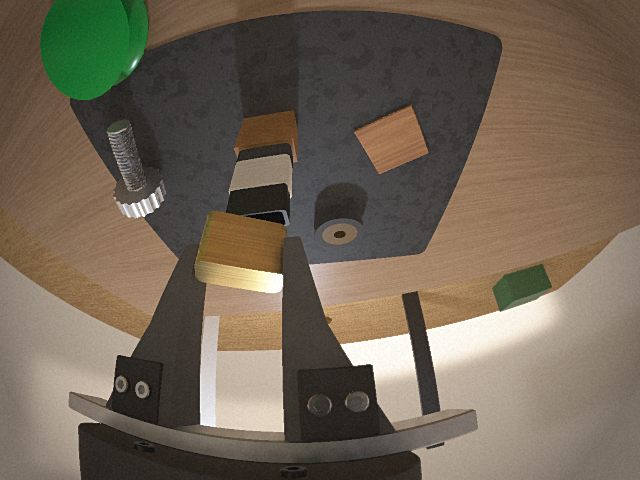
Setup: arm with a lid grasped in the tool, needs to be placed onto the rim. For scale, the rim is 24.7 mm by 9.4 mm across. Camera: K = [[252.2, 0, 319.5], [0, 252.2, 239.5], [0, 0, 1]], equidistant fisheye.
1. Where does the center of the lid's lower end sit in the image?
[245, 228]
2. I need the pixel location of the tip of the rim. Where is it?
[256, 221]
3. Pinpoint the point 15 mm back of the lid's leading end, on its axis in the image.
[241, 264]
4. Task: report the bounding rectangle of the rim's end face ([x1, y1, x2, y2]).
[223, 209, 290, 232]
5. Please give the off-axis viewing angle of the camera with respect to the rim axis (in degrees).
51
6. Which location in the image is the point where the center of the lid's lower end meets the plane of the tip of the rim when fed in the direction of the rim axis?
[248, 213]
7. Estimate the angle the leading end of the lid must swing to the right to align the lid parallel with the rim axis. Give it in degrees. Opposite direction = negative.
0
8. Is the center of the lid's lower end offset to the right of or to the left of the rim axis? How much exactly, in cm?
0.36 cm left
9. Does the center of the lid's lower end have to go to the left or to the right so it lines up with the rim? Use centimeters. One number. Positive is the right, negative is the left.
+0.36
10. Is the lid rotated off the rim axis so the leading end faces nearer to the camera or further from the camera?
Further
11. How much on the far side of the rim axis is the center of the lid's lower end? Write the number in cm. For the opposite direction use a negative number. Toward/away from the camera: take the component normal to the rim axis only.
-0.38
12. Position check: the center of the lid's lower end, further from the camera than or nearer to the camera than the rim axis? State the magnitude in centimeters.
0.38 cm nearer
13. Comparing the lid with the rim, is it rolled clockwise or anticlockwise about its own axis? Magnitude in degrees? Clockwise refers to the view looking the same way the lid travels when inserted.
27° clockwise
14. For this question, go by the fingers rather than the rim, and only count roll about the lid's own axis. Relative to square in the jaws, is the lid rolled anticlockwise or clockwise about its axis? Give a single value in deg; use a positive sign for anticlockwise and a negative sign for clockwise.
-24
